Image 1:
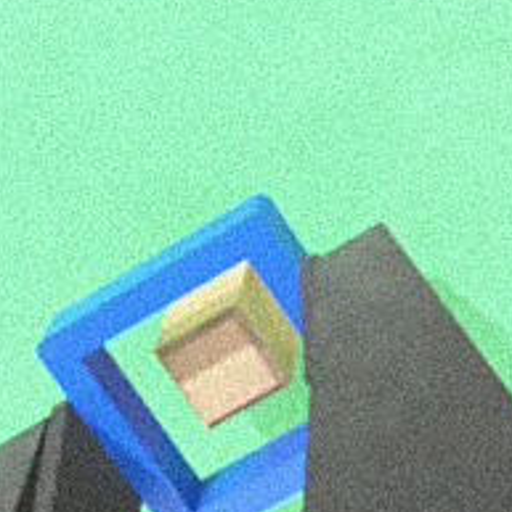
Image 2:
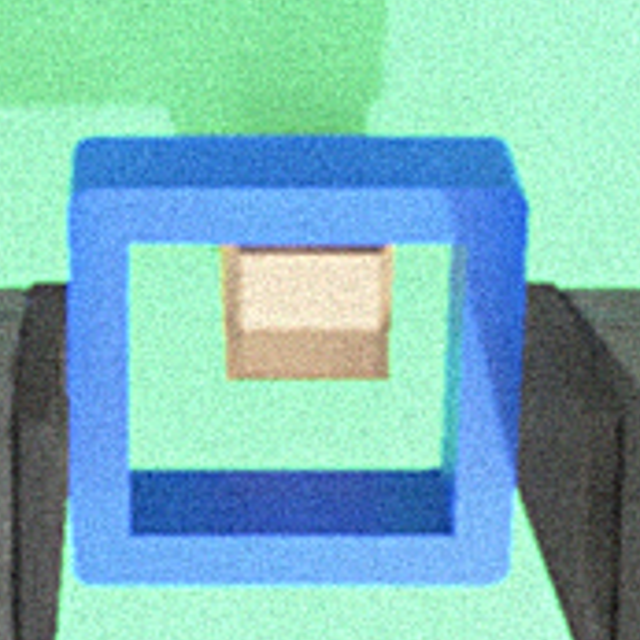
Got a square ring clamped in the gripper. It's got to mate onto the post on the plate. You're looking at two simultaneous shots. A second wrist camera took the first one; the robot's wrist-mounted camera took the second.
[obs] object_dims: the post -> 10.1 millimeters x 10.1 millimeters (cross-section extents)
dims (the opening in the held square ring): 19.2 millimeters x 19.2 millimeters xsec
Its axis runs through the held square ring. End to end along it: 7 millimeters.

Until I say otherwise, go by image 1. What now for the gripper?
It's lined up and straight, so slide it straight on.
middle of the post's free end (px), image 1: (220, 371)
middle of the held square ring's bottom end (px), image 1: (227, 359)
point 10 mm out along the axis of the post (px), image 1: (209, 413)
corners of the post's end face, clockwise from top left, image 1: (163, 358), (232, 318), (277, 384), (209, 423)
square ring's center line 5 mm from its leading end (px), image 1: (221, 379)
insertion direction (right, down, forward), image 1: [0.09, -0.30, 0.95]
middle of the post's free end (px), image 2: (310, 315)
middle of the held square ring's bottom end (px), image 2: (287, 329)
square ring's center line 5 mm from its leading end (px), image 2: (292, 371)
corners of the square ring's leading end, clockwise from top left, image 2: (70, 133), (512, 133), (492, 514), (75, 515)
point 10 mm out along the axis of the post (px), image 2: (320, 402)
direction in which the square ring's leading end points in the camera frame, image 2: [0.00, -0.32, 0.95]
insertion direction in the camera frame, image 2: [0.00, -0.32, 0.95]
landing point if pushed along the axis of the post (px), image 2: (287, 327)
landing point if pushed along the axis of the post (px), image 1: (227, 358)
